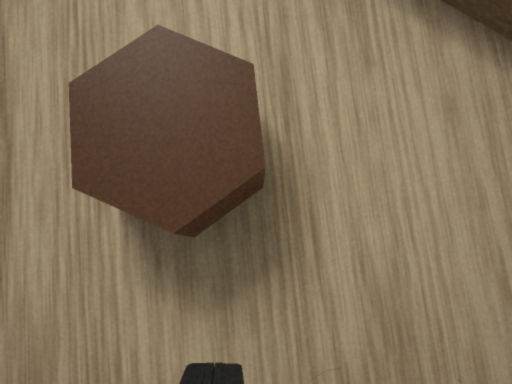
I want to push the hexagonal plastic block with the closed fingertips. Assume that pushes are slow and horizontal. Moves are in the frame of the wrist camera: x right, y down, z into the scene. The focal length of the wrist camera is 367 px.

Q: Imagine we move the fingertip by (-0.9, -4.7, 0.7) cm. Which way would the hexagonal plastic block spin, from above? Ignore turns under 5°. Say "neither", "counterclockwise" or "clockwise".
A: neither
